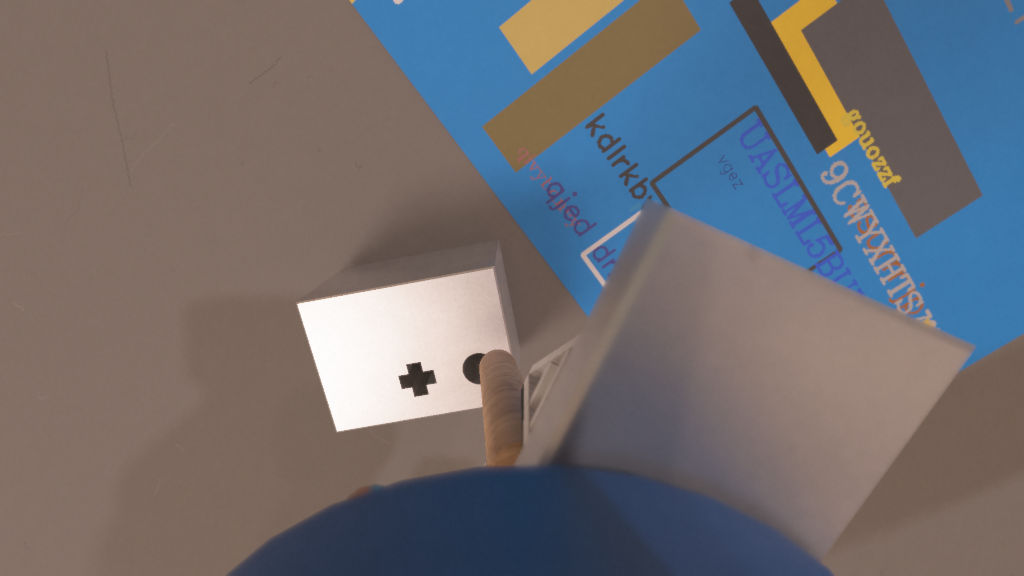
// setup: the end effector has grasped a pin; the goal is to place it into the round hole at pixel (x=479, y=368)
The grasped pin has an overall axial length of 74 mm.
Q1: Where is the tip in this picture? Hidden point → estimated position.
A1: (497, 366)

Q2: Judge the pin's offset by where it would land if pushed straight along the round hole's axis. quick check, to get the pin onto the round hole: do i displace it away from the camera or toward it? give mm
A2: away from the camera, 7.7 mm

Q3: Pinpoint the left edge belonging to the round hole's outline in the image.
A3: (462, 366)

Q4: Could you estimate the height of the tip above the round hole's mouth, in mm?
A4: 14.1 mm

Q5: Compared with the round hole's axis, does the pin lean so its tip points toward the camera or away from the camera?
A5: away

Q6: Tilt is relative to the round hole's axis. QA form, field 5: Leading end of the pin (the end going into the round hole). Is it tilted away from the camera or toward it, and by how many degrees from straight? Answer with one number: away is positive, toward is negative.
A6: 12°

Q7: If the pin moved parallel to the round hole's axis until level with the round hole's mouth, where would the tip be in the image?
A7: (499, 348)

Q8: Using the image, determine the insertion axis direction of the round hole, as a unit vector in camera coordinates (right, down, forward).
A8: [0.00, -0.27, 0.96]

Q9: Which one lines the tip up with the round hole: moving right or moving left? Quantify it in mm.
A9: left, 5.4 mm

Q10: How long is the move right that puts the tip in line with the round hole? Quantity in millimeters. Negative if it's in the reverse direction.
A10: -5.4

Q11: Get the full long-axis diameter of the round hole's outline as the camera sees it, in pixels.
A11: 34 px

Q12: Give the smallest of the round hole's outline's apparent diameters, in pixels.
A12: 31 px

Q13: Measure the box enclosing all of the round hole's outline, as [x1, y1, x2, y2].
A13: [462, 353, 496, 384]

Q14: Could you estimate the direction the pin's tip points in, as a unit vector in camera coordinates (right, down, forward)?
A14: [-0.08, -0.06, 0.99]
